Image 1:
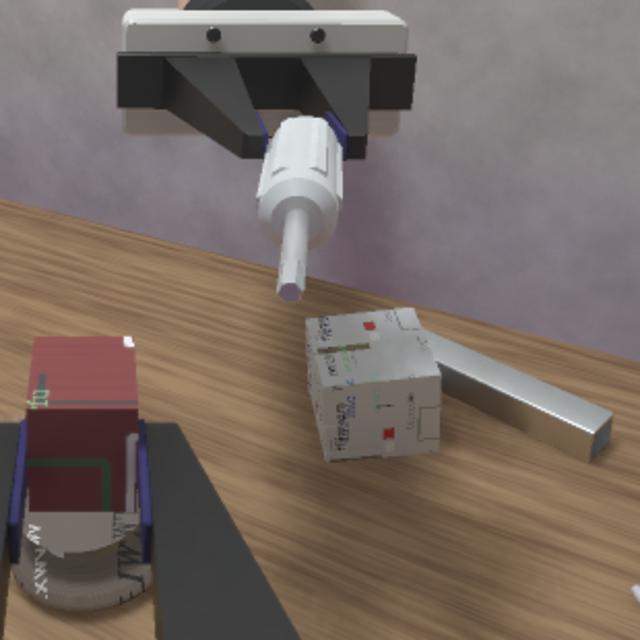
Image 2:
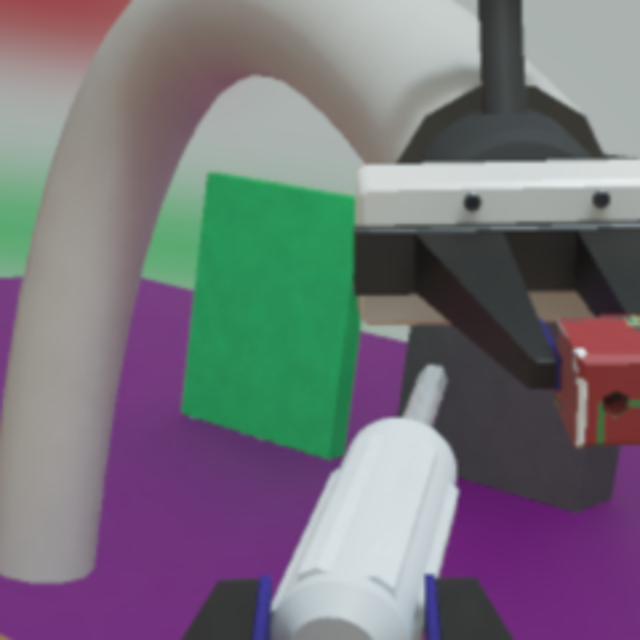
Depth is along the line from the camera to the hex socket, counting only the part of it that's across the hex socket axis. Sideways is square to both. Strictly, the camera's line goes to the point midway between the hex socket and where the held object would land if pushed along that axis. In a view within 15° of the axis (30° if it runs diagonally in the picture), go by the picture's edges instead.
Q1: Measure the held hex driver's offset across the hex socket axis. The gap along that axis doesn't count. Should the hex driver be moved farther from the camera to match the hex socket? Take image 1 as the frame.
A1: Yes
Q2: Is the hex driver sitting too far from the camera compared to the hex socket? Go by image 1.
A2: No
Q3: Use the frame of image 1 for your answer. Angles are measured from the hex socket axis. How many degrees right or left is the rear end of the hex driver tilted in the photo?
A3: 12° right.
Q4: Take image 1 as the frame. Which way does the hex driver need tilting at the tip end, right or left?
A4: Right
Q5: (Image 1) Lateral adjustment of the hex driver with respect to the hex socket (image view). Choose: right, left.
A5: Left
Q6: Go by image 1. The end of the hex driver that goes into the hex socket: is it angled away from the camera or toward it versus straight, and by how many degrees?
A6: Toward the camera, 2°
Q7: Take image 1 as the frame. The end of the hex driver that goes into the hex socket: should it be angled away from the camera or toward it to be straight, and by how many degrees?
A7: Away from the camera, 2°
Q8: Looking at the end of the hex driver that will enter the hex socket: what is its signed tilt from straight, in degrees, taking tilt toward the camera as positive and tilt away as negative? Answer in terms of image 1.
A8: 2°
